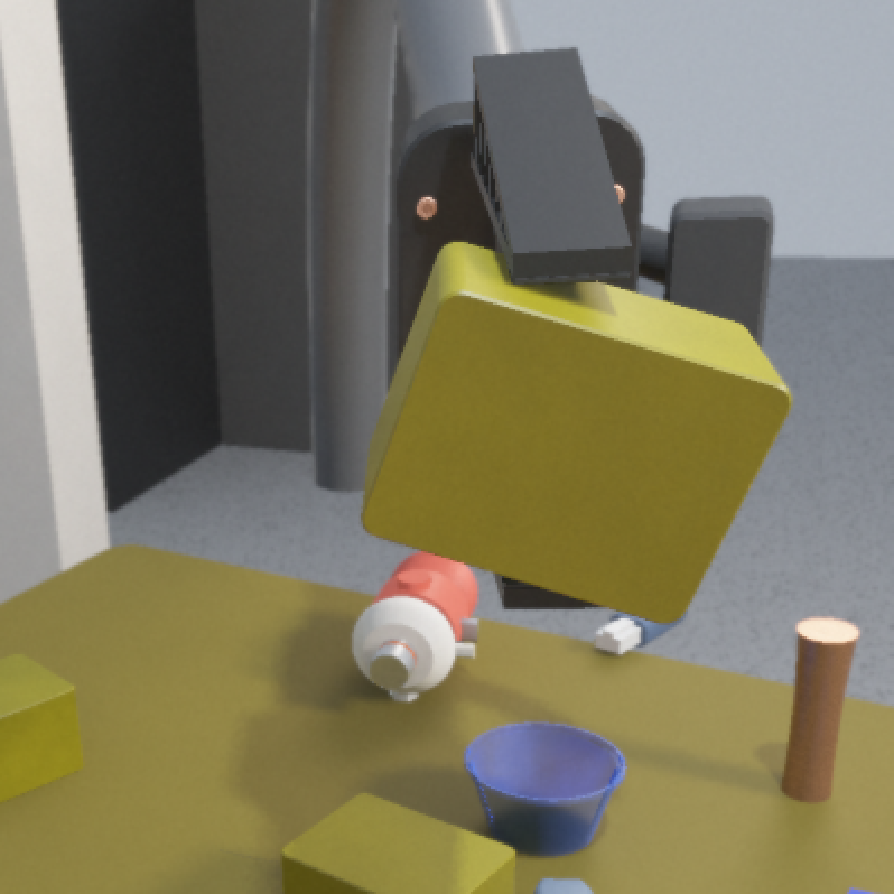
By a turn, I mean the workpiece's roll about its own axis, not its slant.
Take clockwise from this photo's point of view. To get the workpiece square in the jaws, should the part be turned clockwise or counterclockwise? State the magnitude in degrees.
19.6 deg counterclockwise
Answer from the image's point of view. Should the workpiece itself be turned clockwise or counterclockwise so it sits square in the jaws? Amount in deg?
19.6 deg counterclockwise
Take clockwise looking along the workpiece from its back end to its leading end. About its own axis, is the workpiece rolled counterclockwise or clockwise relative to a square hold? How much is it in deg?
19.6 deg counterclockwise
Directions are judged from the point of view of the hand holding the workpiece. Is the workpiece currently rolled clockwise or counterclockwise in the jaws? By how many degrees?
19.6 deg counterclockwise
